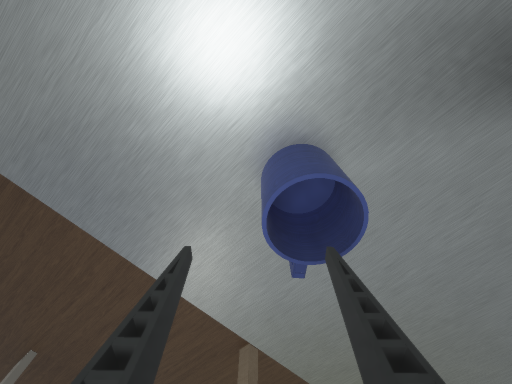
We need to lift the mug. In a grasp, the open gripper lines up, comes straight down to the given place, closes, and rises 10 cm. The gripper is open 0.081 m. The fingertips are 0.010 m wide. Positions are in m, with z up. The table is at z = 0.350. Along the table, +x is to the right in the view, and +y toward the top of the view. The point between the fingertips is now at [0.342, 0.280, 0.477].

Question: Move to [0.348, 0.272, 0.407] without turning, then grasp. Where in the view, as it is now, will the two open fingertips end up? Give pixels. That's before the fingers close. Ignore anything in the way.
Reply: [219, 208] and [313, 208]

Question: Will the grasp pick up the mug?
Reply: Yes

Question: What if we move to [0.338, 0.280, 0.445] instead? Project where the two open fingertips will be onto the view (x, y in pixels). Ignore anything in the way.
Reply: [197, 224] and [310, 224]

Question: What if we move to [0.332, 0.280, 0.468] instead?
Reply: [179, 243] and [306, 244]

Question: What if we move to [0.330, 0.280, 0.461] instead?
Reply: [179, 237] and [301, 237]
